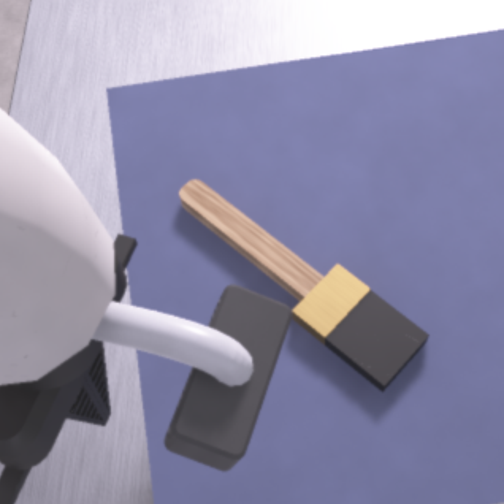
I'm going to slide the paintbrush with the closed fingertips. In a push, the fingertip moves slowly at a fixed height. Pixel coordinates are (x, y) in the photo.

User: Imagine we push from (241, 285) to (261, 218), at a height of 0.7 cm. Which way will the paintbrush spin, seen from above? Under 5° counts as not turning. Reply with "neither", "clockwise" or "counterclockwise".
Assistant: clockwise
